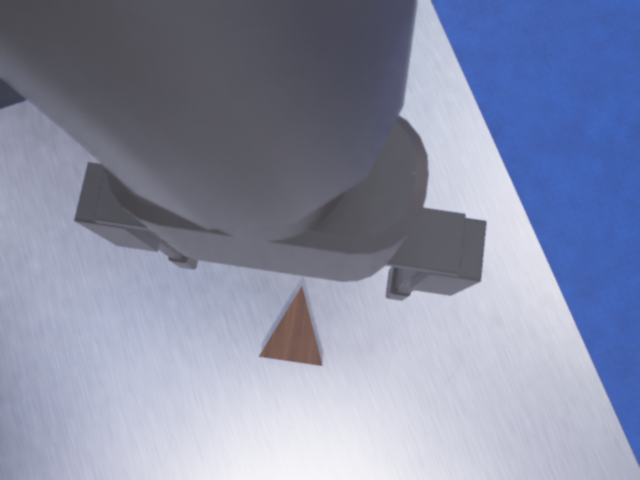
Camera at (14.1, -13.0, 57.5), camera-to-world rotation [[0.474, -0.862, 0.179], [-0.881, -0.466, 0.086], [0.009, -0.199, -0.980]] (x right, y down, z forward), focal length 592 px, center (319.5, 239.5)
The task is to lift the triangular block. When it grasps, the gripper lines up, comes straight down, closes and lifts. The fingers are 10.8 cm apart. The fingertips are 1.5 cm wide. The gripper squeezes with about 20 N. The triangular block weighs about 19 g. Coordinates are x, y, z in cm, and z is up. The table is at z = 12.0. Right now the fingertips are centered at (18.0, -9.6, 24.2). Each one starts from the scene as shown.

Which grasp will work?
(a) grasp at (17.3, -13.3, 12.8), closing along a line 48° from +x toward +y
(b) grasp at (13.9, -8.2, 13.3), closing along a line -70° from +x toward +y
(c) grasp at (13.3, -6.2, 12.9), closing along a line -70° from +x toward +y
(b)
